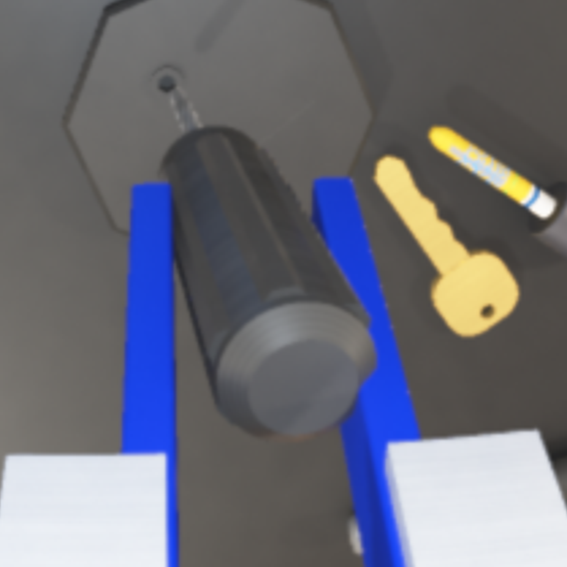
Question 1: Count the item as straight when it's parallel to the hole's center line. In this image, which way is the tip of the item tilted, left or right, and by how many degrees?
Left, 5 degrees

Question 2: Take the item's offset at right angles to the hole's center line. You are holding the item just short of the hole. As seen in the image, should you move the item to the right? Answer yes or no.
No

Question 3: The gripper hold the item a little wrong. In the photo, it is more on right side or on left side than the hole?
Right side

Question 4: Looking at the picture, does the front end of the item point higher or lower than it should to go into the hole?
higher
